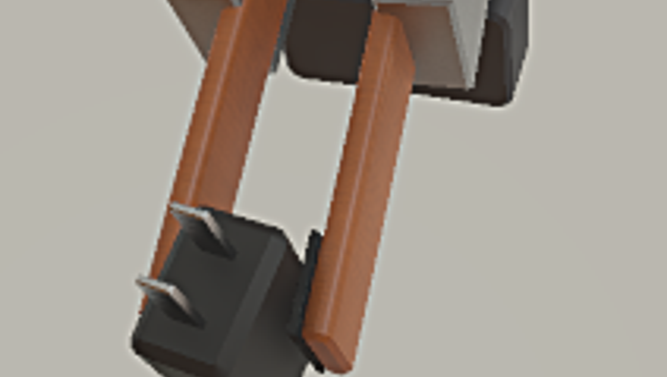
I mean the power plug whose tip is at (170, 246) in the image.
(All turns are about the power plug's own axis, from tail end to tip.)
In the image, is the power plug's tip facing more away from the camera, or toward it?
toward
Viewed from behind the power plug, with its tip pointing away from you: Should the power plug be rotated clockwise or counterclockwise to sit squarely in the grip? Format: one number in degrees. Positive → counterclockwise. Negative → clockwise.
-11
